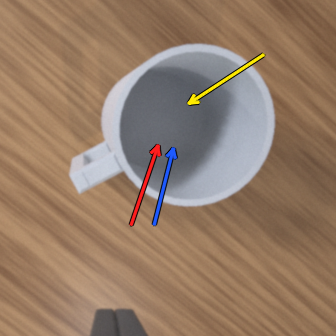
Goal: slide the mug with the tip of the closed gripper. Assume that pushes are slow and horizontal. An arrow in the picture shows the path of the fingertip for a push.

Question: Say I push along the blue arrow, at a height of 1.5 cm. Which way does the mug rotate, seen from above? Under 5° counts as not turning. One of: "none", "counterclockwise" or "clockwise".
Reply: counterclockwise
